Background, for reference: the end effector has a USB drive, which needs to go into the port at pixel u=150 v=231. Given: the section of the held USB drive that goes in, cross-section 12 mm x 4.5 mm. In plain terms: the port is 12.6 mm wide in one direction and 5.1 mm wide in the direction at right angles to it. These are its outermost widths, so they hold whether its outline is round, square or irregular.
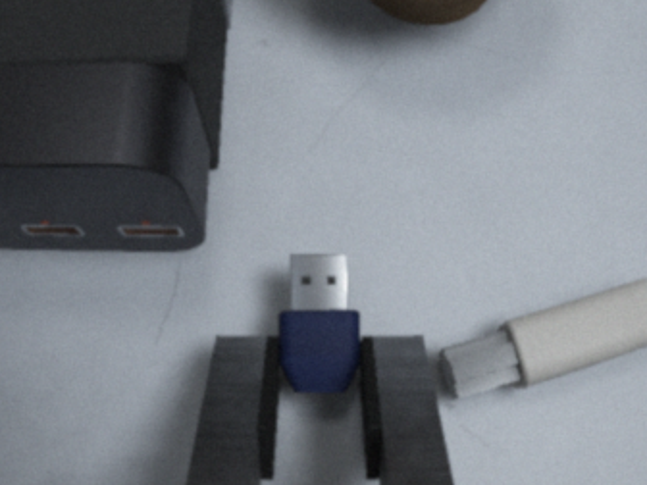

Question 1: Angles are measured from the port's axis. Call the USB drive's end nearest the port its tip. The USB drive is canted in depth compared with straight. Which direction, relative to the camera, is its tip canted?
Toward the camera
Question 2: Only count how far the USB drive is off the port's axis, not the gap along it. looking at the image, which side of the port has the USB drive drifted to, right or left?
right
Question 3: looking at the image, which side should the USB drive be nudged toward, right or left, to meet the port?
left
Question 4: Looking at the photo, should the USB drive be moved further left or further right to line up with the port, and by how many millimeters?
Further left, 37 mm
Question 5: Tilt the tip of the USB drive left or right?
Right
